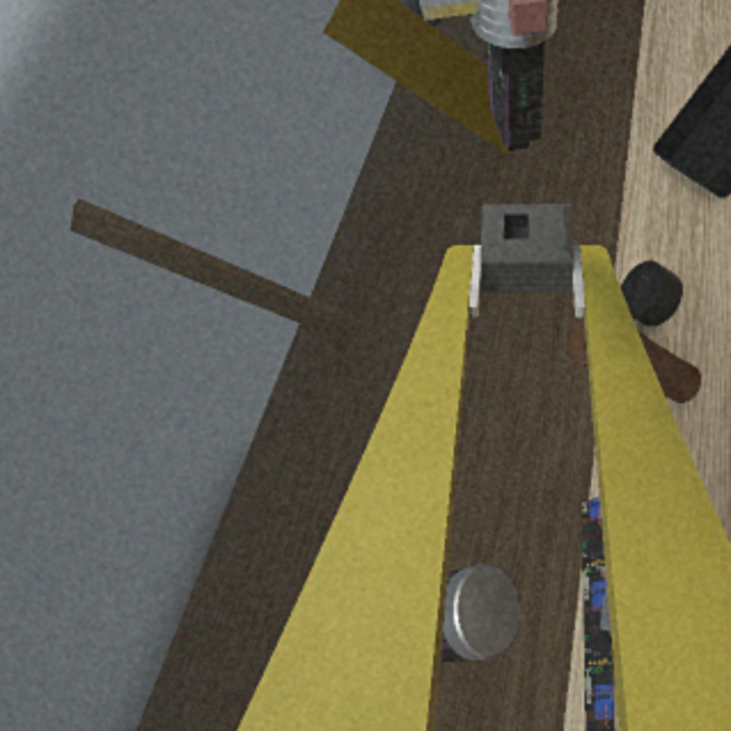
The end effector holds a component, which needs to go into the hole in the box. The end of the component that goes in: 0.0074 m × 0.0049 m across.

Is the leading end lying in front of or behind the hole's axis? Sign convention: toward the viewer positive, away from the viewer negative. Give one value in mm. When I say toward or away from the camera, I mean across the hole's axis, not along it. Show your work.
Leading end at (514, 140), hole at (516, 226)
Gap along the axis ≈ 25.6 mm
Pushed straight in, it lands at (516, 214)
Its miss has a component of 11.4 px away from the viewer
Scale that way ≈ 2.93 px/mm
Offset = 11.4 / 2.93 = 3.9 mm
Final answer: -3.9

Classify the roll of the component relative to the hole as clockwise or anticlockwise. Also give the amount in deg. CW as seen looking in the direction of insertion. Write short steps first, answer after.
Across its leading end, its midline runs from (505, 141) to (524, 138)
Matched to the hole, that would run from (505, 139) to (524, 140)
So it's rolled about 15° anticlockwise
Final answer: anticlockwise, 15°

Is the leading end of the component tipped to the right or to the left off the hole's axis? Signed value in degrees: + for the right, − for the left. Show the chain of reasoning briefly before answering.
Leading end at (514, 140)
30 mm back along its center line: (514, 17)
If it were straight, that would be at (512, 16)
The difference has a component of 1.9 px to the right
At about 5.41 px/mm, that's 1.9 / 5.41 = 0.4 mm
Its tail end leans asin(0.4 / 30) = 1° that way, so its leading end points to the left
Final answer: -1

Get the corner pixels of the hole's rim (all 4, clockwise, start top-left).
(505, 213), (528, 213), (528, 238), (504, 238)

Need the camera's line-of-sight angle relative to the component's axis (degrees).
47°
